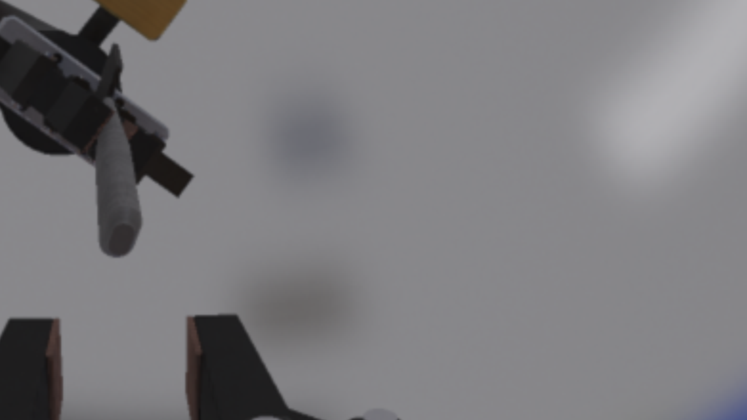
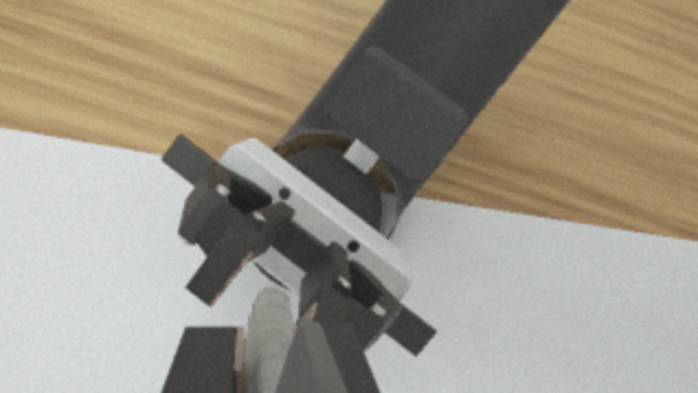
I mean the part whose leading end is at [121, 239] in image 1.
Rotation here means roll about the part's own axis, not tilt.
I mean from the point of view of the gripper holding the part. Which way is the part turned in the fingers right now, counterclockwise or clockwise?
clockwise
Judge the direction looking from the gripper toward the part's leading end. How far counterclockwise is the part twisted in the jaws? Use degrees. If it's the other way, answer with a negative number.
-19
